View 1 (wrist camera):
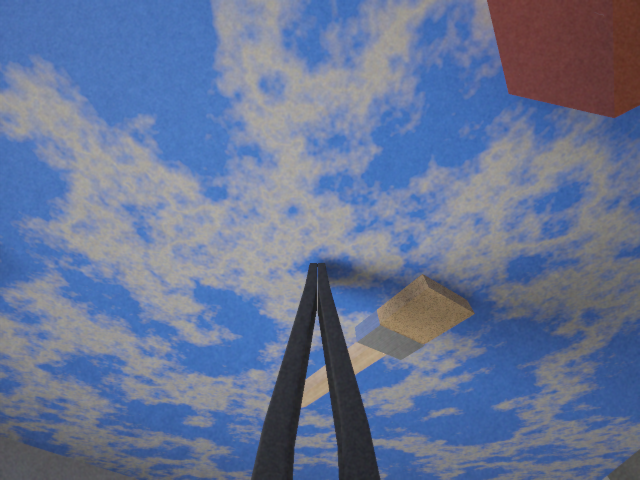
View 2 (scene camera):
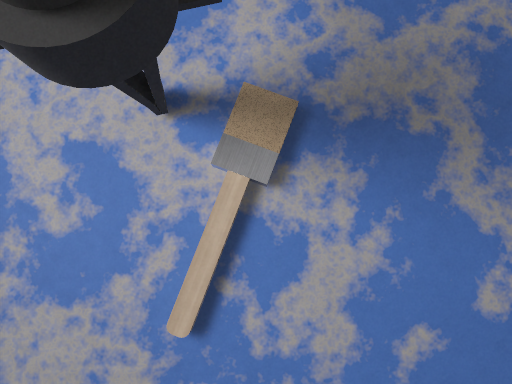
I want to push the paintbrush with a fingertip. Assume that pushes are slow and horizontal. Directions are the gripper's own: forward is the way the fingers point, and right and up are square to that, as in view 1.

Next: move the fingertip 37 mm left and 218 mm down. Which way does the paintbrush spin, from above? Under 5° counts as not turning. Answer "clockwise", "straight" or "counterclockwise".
straight
